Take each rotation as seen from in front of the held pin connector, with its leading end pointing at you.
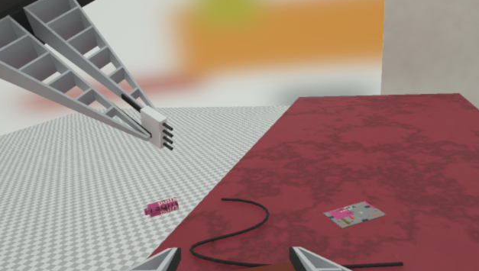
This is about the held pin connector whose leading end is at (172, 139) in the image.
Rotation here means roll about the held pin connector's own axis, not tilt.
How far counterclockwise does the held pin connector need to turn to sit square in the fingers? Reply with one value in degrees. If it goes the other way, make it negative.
15
